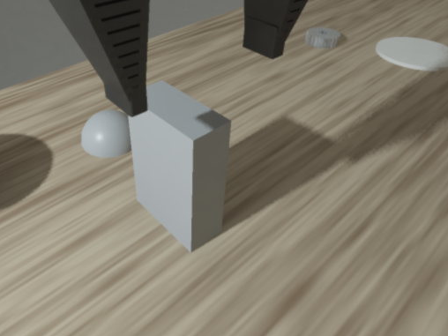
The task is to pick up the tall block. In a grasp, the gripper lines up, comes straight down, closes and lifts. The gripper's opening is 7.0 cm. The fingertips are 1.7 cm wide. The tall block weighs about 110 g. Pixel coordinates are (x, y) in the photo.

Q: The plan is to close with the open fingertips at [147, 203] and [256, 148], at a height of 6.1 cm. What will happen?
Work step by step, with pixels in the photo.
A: Way in: clear.
The fingers overlap it by 2.3 cm from their tips.
Width at the pads: 2.5 cm
Once gripped, the pads press on it head-on.
Weight: about 110 g
Center of mass: [176, 166], 2.7 cm horizontally from the middle of where it's gripped
The pads can hold that.
Answer: It's held firmly, and lifts cleanly.
